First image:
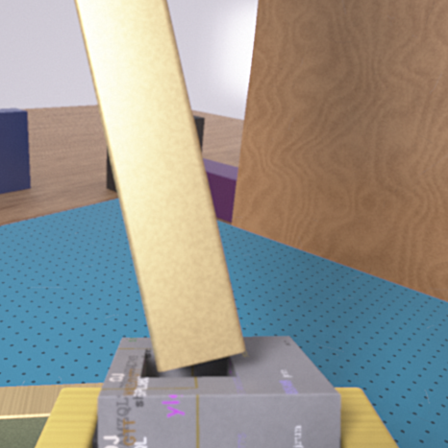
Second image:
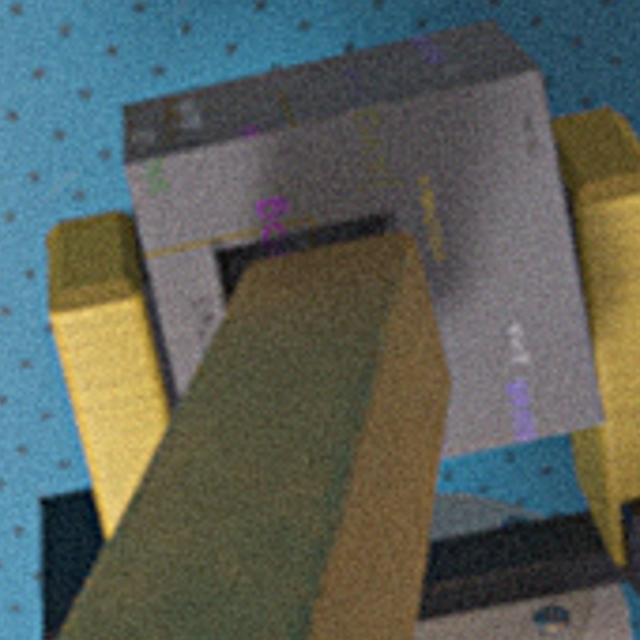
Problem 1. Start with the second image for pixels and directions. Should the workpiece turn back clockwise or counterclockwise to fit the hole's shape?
clockwise
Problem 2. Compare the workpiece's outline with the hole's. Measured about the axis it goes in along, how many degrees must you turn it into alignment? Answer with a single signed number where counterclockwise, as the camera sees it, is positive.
-3 degrees
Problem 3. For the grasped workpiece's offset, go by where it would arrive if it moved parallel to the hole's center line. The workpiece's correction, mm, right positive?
-3 mm
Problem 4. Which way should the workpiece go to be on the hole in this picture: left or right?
left
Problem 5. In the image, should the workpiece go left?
Yes
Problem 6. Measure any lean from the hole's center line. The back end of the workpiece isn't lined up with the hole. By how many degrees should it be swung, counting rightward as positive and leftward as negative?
+12°
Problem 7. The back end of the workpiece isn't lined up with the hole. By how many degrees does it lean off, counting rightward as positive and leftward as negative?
-12°
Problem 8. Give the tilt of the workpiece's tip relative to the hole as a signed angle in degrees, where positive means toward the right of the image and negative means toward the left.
+12°
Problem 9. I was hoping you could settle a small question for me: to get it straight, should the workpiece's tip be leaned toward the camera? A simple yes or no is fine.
Yes
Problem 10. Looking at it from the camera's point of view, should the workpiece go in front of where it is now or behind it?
front
